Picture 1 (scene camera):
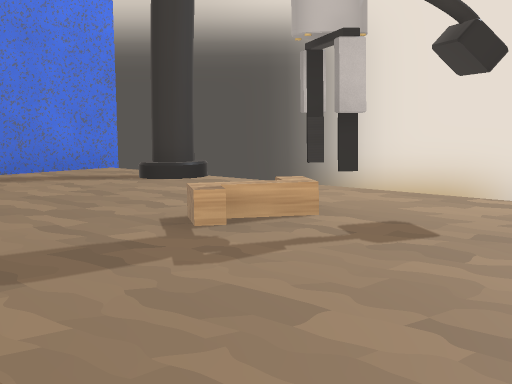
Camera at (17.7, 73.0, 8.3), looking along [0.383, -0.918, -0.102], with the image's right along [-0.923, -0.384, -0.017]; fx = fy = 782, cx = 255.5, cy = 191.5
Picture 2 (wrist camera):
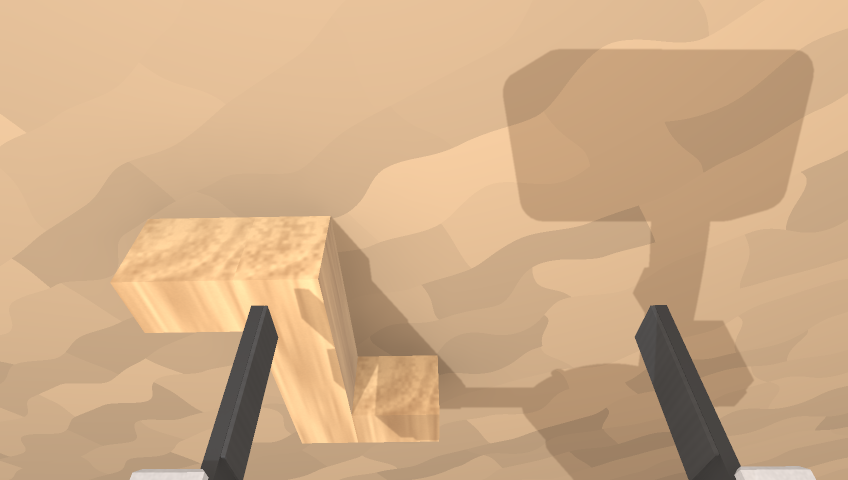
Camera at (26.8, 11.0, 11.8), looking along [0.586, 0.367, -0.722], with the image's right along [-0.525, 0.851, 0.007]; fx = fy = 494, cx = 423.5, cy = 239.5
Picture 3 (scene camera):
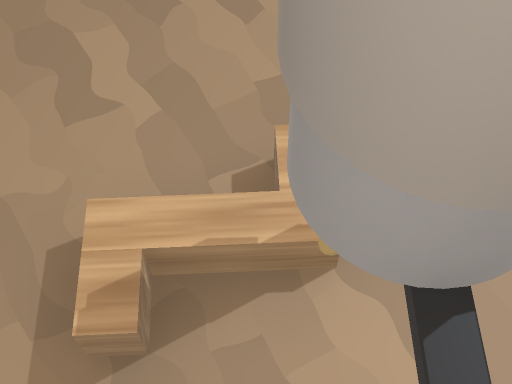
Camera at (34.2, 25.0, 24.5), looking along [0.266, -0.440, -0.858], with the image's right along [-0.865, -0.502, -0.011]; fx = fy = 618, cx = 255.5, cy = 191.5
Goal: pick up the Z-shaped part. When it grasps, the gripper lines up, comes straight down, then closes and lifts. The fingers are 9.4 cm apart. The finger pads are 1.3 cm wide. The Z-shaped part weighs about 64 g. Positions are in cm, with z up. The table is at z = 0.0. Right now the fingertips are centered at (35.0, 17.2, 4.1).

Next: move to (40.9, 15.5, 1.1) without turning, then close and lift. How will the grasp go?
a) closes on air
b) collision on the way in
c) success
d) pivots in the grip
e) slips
c
